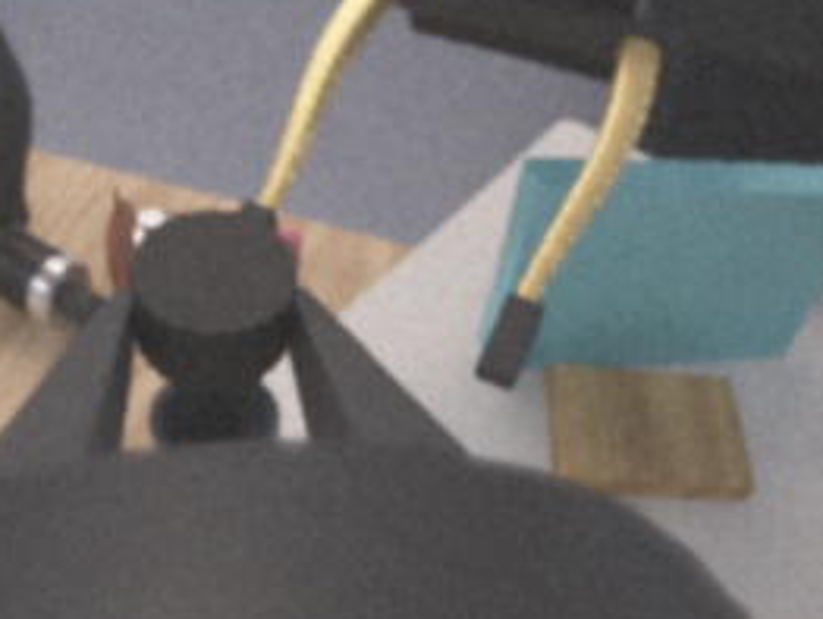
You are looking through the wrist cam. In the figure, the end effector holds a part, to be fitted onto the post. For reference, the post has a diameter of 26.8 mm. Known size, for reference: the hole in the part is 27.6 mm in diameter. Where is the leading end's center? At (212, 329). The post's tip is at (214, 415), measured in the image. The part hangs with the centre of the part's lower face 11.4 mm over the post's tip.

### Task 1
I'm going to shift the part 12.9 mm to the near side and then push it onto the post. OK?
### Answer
Not yet. Tilt the part's tail end 2° left and 4° to the far side, pivoting on its leading end. Then make that move, and push it straight on.

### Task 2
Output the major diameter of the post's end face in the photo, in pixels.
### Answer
129

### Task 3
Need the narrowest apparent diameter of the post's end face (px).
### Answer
103

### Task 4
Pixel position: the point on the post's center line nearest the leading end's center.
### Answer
(213, 379)
